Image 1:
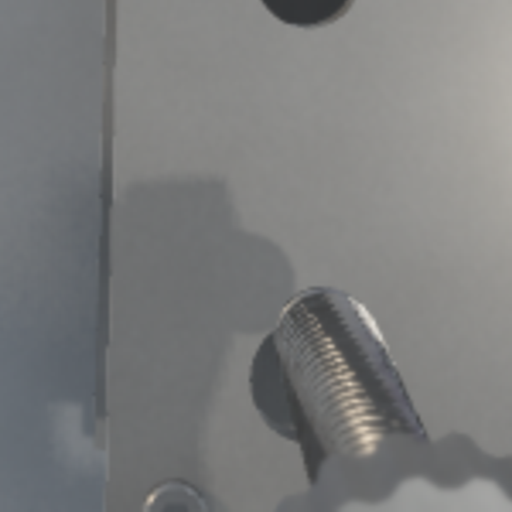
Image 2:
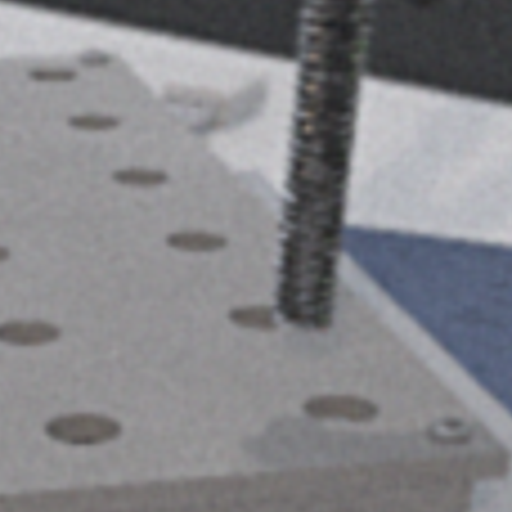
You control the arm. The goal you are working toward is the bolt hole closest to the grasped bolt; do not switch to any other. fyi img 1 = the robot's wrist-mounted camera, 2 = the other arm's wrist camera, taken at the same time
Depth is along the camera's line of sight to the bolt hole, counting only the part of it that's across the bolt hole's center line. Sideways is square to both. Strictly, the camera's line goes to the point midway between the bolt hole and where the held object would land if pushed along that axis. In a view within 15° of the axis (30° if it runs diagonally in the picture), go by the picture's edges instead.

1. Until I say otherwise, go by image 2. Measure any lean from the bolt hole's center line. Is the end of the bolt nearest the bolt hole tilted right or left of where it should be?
left
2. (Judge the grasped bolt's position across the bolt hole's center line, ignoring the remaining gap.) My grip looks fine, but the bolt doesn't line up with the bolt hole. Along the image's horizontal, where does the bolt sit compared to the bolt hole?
To the left of it.
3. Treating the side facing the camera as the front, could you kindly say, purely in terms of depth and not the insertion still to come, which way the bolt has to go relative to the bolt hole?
Toward the back
